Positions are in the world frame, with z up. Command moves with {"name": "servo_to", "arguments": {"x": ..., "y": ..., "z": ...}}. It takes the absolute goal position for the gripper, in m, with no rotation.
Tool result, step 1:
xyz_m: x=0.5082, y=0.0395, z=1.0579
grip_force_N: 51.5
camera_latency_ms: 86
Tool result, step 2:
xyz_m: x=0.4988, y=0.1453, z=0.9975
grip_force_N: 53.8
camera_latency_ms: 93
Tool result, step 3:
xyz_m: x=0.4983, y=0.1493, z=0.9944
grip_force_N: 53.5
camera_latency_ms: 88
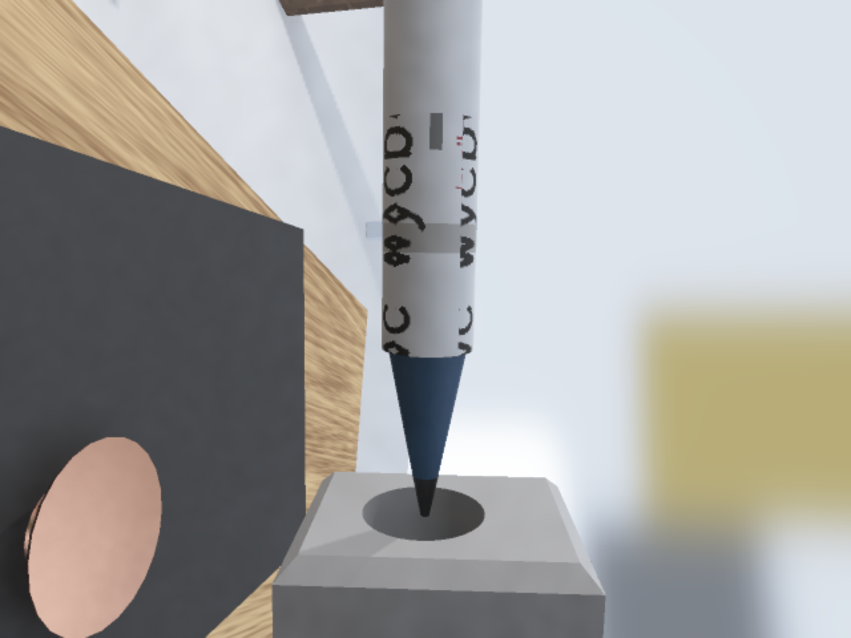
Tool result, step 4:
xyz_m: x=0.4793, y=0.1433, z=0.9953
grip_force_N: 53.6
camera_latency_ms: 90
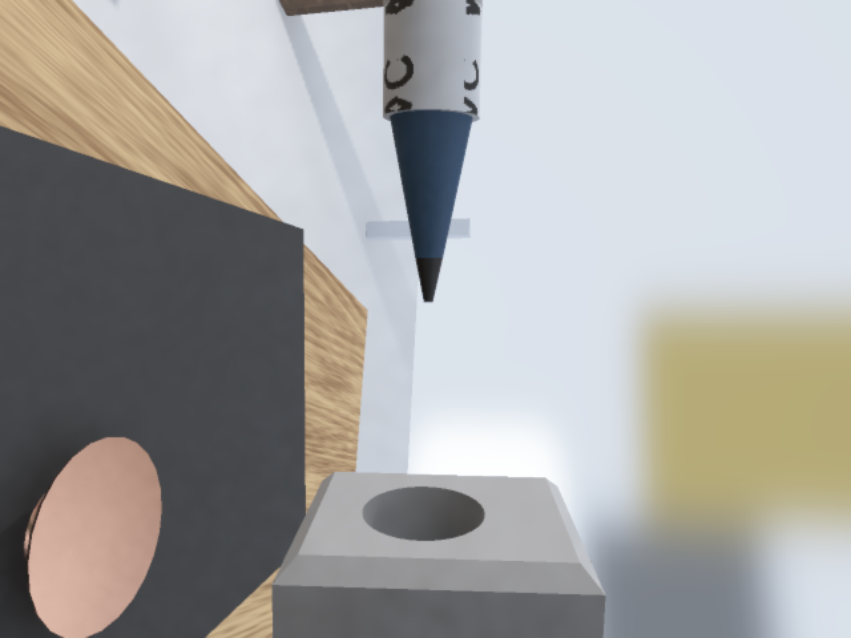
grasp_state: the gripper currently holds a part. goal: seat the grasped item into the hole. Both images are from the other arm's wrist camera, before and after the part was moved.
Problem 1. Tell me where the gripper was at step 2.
x=0.4988, y=0.1453, z=0.9975
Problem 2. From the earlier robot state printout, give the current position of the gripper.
x=0.4793, y=0.1433, z=0.9953
